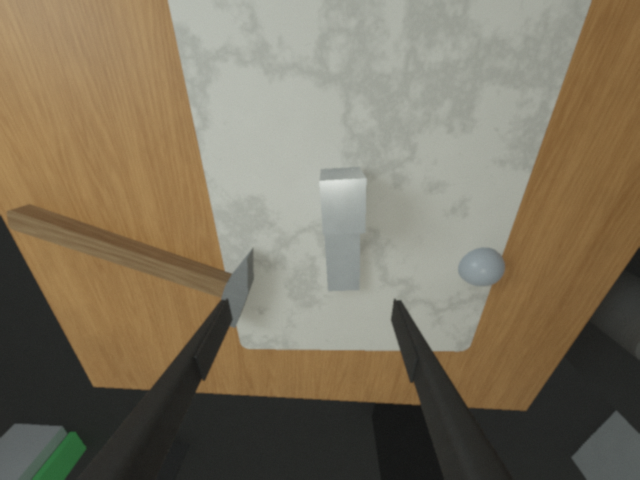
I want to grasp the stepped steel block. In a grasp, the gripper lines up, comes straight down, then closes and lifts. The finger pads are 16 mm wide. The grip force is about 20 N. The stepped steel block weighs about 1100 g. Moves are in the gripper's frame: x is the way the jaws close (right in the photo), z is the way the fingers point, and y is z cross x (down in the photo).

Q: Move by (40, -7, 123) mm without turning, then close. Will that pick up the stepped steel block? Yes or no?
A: Yes

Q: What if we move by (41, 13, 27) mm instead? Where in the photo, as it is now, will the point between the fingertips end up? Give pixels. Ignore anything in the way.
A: (372, 296)

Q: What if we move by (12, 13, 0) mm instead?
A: (330, 326)
